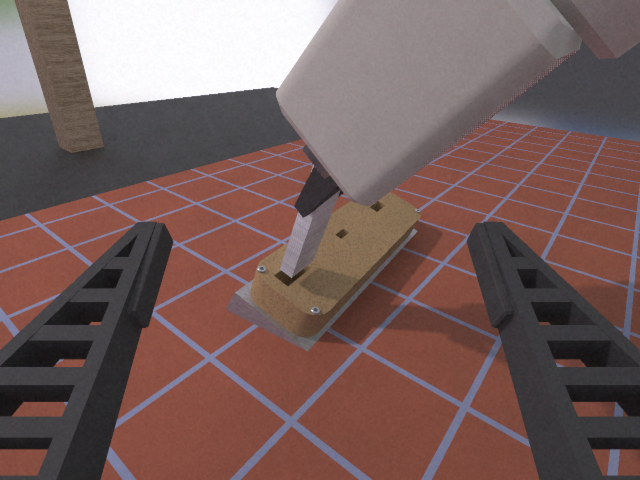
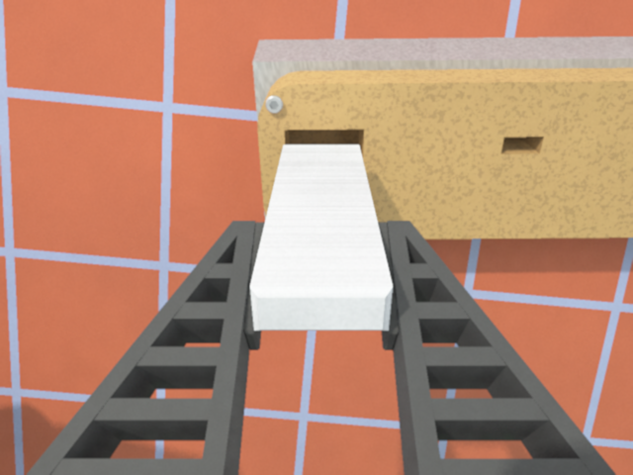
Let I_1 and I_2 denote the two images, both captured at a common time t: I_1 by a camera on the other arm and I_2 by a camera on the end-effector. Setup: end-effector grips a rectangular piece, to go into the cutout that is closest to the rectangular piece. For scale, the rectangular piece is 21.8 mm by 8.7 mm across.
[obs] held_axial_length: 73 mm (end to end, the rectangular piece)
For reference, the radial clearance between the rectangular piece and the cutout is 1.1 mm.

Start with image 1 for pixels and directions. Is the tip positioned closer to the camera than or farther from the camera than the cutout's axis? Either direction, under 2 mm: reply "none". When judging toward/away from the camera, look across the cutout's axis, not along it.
none
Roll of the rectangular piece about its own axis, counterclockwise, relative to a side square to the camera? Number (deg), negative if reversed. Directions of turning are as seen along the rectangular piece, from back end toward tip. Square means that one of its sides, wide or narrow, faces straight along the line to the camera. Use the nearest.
-24
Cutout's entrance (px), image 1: (293, 271)
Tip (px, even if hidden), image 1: (296, 266)
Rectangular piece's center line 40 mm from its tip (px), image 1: (315, 213)
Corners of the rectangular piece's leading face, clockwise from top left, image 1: (282, 270), (301, 256), (309, 262), (290, 277)
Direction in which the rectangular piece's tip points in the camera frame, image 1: [-0.29, 0.74, 0.60]
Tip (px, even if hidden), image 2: (321, 158)
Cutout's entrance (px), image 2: (324, 147)
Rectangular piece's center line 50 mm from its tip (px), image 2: (321, 241)
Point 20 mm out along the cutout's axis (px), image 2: (324, 171)
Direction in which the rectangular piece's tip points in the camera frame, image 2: [0.00, -0.49, 0.87]
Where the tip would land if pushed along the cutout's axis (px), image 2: (321, 151)
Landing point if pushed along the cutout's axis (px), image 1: (293, 273)
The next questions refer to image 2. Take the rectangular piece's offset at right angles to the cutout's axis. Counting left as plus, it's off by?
1 mm
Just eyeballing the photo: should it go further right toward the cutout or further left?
It should go further right.
